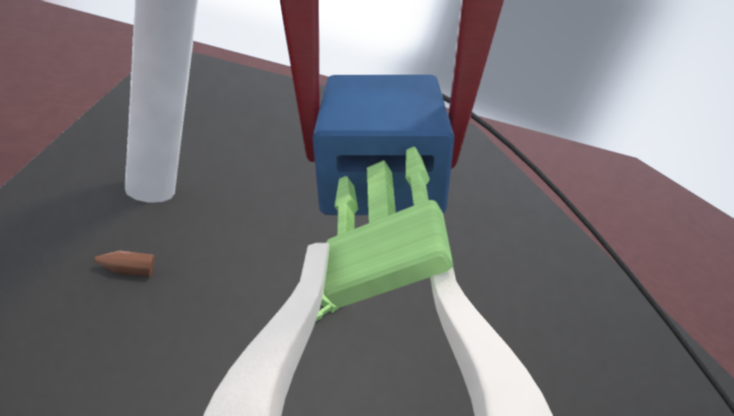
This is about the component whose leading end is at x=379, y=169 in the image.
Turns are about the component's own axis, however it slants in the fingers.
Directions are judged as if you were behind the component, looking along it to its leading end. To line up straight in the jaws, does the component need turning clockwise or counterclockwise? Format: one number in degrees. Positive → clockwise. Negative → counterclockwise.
+27.3
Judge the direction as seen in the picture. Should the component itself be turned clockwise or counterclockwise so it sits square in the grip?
clockwise
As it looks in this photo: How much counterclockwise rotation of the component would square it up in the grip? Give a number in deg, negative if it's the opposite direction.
-27.3
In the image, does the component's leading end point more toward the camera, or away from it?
away
